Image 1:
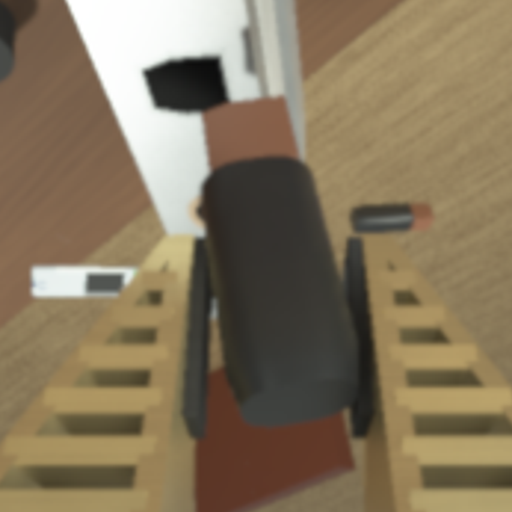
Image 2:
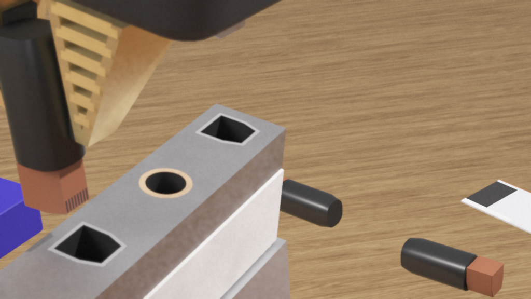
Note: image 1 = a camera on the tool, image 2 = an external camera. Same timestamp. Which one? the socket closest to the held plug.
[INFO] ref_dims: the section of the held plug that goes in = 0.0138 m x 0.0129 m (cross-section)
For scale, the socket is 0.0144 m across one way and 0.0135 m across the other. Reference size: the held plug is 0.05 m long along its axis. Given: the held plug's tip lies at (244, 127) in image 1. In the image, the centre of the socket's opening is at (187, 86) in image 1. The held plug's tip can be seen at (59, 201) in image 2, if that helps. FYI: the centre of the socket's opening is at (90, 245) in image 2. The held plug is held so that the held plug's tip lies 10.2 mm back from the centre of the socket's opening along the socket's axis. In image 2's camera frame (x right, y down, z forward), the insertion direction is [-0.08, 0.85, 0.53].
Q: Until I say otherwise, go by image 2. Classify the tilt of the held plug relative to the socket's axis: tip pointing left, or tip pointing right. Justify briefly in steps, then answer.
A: Tip at (59, 201)
50 mm back along its center line: (27, 30)
If it were straight, that would be at (56, 36)
The difference has a component of 29.8 px left
At about 4.07 px/mm, that's 29.8 / 4.07 = 7.3 mm
Its back end leans asin(7.3 / 50) = 8° that way, so its tip points right
Answer: right

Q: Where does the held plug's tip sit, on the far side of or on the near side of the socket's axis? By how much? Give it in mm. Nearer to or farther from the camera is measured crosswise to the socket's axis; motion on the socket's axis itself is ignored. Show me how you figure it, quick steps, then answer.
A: Image 2: tip at (59, 201), socket at (90, 245)
Image 1: tip at (244, 127), socket at (187, 86)
Let g be the gap along the axis, d the offset away from image 2's camera, and s the offset to the right in image 2
s ≈ -8.0 mm
In image 2 it looks 12.1 mm out along the axis: 0.8 g + 0.6 d + 0.01 s = 12.1
In image 1 it looks 10.1 mm across the axis (right is positive): 0.81 d - 0.59 s = 10.1
Solving: g = 10.2 mm, d = 6.6 mm
Answer: far side, 6.6 mm

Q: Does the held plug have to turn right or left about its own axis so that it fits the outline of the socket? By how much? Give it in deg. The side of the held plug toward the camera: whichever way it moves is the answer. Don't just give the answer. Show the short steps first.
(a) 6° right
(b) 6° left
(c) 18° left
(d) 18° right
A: Across its tip, its midline runs from (43, 212) to (76, 190)
Matched to the socket, that would run from (44, 212) to (74, 190)
So it's rolled about 6° left
Answer: a

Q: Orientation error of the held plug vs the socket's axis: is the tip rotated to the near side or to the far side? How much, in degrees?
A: near side, 5°
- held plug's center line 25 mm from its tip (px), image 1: (268, 246)
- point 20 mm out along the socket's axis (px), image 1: (178, 175)
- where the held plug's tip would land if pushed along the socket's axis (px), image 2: (60, 231)
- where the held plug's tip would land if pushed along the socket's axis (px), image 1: (245, 84)
